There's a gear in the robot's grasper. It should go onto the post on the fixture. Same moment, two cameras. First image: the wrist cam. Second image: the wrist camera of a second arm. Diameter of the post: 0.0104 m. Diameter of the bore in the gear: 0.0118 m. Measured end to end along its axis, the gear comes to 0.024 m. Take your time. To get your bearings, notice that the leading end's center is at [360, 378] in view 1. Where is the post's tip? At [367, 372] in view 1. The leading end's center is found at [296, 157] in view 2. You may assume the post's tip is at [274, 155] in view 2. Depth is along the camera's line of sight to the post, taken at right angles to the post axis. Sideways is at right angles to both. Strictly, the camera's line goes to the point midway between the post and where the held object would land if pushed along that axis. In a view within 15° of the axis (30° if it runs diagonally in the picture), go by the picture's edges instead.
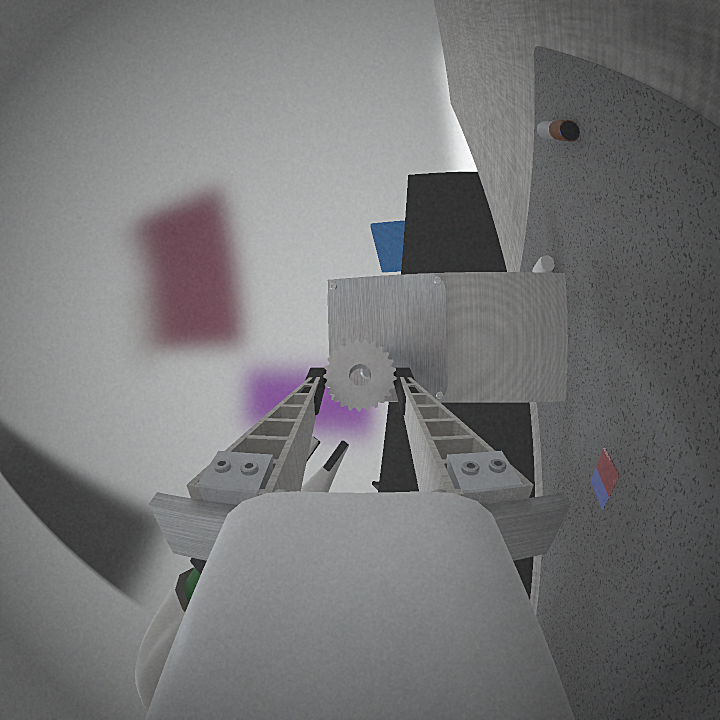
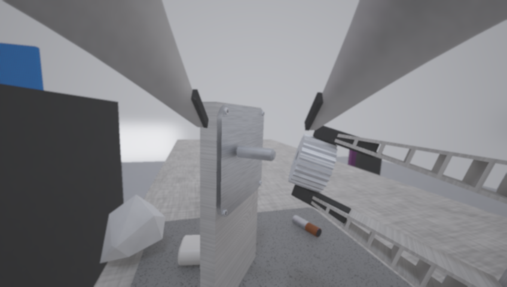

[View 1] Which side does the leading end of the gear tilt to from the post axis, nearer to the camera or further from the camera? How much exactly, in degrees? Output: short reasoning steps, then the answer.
Leading end at [360, 378]
20 mm back along its center line: [360, 375]
If it were straight, that would be at [350, 383]
The difference has a component of 11.4 px nearer to the camera
At about 1.73 px/mm, that's 11.4 / 1.73 = 6.6 mm
Its rear end leans asin(6.6 / 20) = 19° that way, so its leading end points further from the camera
Final answer: further, 19°

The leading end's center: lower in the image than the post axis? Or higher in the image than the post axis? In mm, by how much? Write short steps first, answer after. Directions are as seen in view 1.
Leading end at [360, 378], post at [367, 372]
Gap along the axis ≈ 17.8 mm
Pushed straight on, it lands at [367, 374]
Its miss has a component of 2.1 px toward the bottom of the picture
Scale that way ≈ 1.51 px/mm
Offset = 2.1 / 1.51 = 1.4 mm
Final answer: lower, 1.4 mm

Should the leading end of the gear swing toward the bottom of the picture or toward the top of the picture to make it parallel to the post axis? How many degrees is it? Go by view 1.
up, 4°

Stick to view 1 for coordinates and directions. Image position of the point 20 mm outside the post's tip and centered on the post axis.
[359, 376]

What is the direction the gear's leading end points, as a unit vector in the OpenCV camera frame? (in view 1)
[0.00, 0.13, 0.99]

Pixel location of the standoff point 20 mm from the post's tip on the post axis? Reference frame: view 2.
[299, 157]

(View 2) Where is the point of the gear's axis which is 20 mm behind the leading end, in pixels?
[321, 166]

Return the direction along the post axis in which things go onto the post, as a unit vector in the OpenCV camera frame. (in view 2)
[-0.93, -0.08, 0.35]

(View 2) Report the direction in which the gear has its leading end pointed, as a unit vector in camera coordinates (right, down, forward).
[-0.94, -0.32, 0.10]

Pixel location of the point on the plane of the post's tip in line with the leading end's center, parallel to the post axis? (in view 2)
[274, 155]
